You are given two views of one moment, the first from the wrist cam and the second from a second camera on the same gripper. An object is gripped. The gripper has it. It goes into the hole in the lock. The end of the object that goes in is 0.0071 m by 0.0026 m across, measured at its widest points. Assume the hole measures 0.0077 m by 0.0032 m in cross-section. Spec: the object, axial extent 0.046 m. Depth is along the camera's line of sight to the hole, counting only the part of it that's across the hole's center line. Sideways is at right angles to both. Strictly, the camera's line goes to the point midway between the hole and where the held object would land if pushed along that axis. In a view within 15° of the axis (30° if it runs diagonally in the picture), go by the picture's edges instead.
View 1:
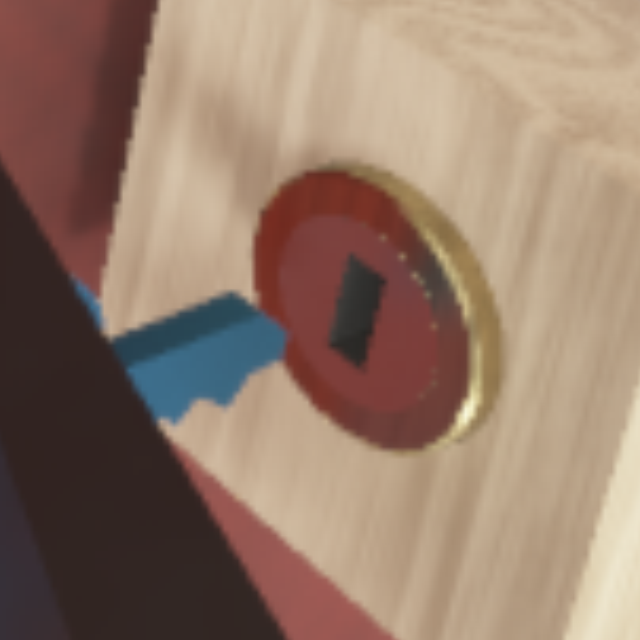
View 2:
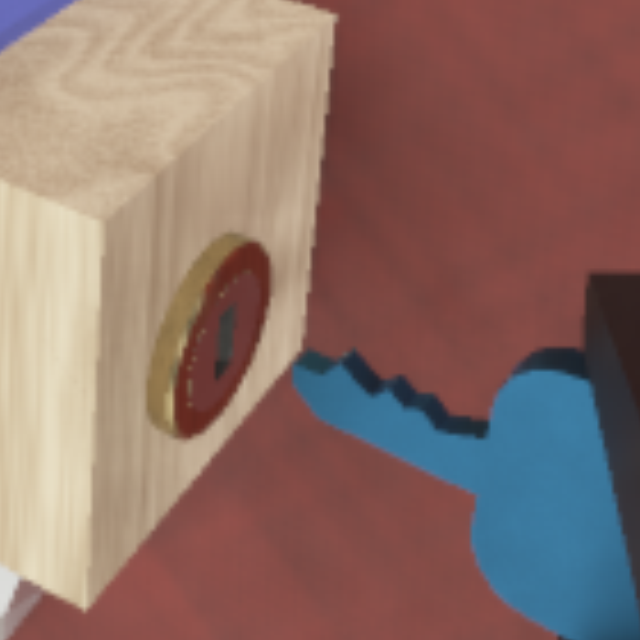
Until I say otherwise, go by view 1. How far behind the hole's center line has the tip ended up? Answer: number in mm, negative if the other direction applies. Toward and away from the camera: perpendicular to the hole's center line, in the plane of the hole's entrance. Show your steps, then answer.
View 1: tip at (269, 333), hole at (356, 312)
View 2: tip at (299, 365), hole at (224, 341)
Let g be the gap along the axis, d the offset away from view 1's camera, and s the offset downward in view 1
s ≈ -0.6 mm
In view 1 it looks 5.8 mm out along the axis: 0.72 g + 0.69 d = 5.8
In view 2 it looks -0.7 mm across the axis (down is positive): -1.0 d + 0.06 s = -0.7
Solving: g = 7.4 mm, d = 0.7 mm
=> 0.7

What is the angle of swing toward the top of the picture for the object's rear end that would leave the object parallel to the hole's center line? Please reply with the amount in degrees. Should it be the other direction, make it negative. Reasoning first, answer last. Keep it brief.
Tip at (269, 333)
10 mm back along its center line: (164, 376)
If it were straight, that would be at (159, 374)
The difference has a component of 3.7 px toward the bottom of the picture
At about 17.04 px/mm, that's 3.7 / 17.04 = 0.2 mm
Its rear end leans asin(0.2 / 10) = 1° that way, so its tip points toward the top of the picture
=> 1
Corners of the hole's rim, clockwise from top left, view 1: (349, 251), (386, 279), (363, 373), (327, 344)
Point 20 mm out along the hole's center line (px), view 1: (140, 393)
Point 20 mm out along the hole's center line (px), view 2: (421, 426)
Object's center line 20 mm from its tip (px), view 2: (500, 460)
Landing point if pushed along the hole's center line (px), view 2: (229, 335)
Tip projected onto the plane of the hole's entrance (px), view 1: (345, 305)
